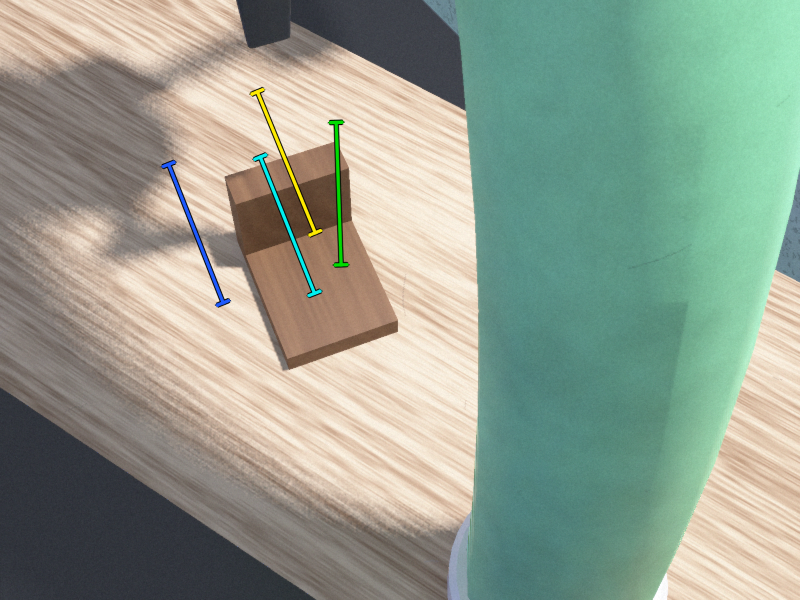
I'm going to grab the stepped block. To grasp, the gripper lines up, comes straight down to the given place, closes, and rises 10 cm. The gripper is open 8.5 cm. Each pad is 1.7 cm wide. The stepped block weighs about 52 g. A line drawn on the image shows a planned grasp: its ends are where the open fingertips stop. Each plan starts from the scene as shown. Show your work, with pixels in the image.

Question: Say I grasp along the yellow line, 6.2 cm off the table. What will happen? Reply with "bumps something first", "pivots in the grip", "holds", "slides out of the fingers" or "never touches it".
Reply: Open fingertips: [257, 91] and [315, 232]
Way in: clear.
Between the pads: nothing. They close 0.8 cm short of it.
Answer: never touches it

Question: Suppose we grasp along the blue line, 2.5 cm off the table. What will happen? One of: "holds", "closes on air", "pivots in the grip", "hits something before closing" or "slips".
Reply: Open fingertips: [168, 164] and [223, 302]
Way in: clear.
Between the pads: nothing. They close 1.1 cm to the side of it.
Answer: closes on air
